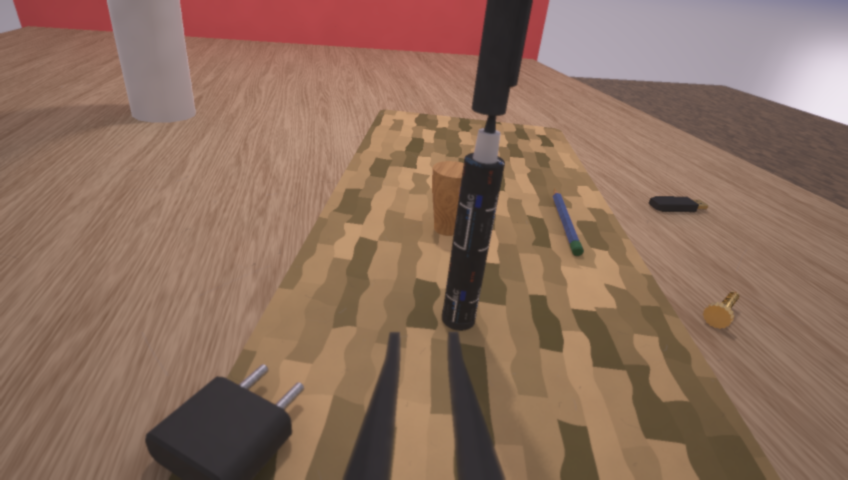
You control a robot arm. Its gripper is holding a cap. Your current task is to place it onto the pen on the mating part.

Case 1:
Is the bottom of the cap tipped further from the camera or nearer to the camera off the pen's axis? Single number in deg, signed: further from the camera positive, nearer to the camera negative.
0
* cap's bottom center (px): x=488, y=111
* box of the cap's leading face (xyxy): [471, 106, 505, 116]
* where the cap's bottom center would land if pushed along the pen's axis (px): x=488, y=112
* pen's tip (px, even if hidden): x=492, y=112
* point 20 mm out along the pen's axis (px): x=501, y=62
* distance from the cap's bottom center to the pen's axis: 1.9 mm
